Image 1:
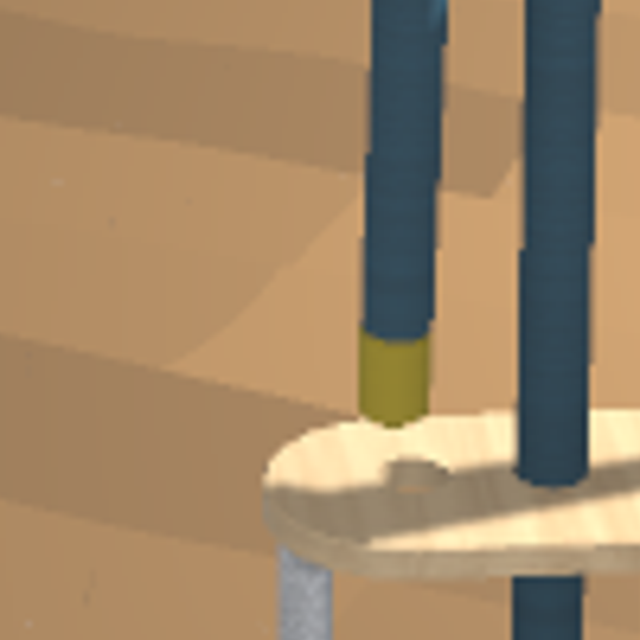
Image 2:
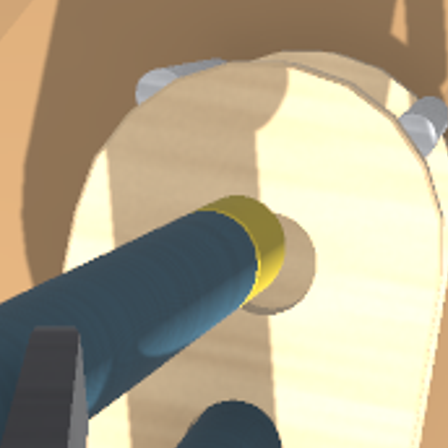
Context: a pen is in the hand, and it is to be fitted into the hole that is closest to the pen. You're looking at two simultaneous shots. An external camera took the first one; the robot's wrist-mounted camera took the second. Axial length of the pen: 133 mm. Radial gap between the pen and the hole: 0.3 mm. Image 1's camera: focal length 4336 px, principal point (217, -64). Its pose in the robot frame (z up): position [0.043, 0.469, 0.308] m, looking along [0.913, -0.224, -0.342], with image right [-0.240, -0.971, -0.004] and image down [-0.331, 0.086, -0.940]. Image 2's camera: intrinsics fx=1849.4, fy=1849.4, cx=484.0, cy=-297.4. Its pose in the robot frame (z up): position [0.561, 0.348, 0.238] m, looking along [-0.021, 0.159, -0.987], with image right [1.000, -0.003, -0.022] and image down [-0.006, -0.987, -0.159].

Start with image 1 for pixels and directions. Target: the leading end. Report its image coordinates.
(392, 413)
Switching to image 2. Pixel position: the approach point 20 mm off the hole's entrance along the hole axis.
(236, 294)
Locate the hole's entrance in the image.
(266, 263)
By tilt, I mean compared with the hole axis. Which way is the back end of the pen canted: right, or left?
It's canted left.
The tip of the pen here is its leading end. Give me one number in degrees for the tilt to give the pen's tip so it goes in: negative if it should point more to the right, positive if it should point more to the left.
+4°
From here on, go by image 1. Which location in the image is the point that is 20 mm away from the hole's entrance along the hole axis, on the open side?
(413, 337)
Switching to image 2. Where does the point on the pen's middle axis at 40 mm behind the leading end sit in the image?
(117, 318)
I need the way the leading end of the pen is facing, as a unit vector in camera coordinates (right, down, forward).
[0.10, 0.15, 0.98]
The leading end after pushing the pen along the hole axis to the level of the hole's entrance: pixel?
(254, 232)
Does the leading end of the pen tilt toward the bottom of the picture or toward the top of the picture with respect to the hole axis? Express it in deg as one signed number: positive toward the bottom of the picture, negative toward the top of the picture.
0
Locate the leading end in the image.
(238, 244)
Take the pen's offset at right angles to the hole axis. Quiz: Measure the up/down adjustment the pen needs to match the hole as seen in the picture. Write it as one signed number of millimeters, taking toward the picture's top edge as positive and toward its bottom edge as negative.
-3.1 mm
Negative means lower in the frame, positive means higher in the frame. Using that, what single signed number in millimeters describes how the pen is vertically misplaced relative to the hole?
+3.1 mm
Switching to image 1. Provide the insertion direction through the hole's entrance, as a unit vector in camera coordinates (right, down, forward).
[0.00, 0.94, 0.34]
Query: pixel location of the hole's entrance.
(411, 475)
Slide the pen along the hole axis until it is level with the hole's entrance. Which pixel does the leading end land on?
(392, 482)
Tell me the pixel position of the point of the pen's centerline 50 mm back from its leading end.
(407, 68)
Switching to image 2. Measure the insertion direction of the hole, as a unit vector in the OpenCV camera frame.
[0.02, 0.16, 0.99]
